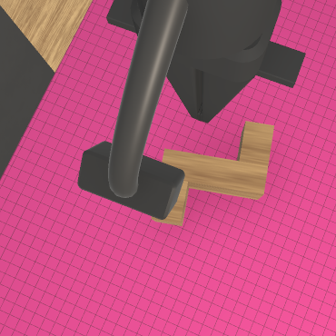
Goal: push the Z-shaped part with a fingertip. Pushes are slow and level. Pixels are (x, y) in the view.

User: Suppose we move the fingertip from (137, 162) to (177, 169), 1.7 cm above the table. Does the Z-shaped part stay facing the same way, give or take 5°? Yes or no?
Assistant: Yes
